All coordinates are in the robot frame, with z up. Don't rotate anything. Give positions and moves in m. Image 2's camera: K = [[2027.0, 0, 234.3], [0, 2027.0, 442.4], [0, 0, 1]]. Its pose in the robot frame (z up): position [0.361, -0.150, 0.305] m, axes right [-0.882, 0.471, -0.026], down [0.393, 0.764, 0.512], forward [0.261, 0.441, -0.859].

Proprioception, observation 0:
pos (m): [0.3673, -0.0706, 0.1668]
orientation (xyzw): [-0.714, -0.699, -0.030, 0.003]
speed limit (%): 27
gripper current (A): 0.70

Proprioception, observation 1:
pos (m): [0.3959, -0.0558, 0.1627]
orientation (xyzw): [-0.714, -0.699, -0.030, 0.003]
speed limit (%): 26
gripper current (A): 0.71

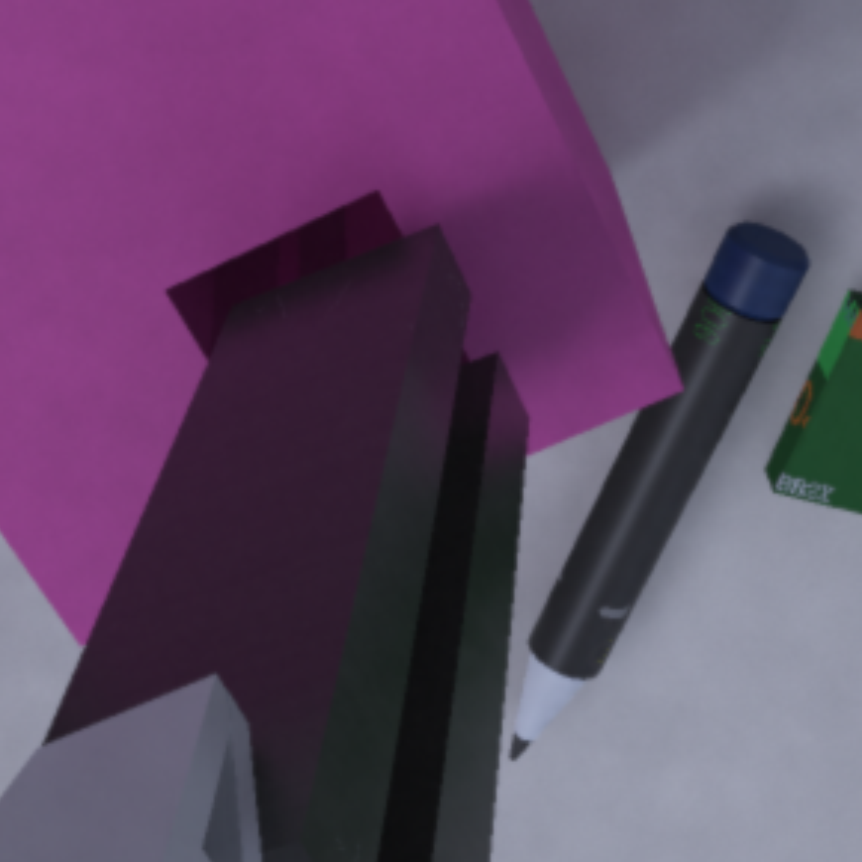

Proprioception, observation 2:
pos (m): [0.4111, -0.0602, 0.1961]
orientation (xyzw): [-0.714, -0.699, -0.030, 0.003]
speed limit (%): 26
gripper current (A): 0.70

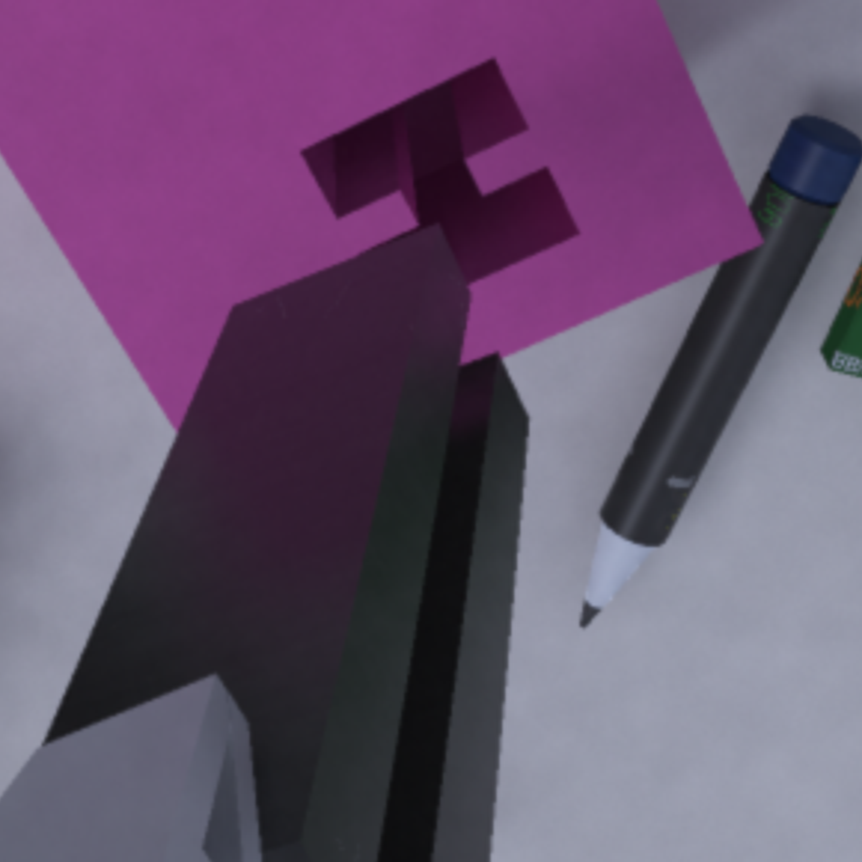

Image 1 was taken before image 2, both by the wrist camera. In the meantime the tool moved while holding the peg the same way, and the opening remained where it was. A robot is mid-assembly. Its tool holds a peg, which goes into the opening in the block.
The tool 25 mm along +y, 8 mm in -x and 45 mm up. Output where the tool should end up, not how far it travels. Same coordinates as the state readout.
[0.4031, -0.0352, 0.2411]
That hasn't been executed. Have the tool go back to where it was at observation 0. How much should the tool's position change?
[-0.0438, -0.0104, -0.0293]
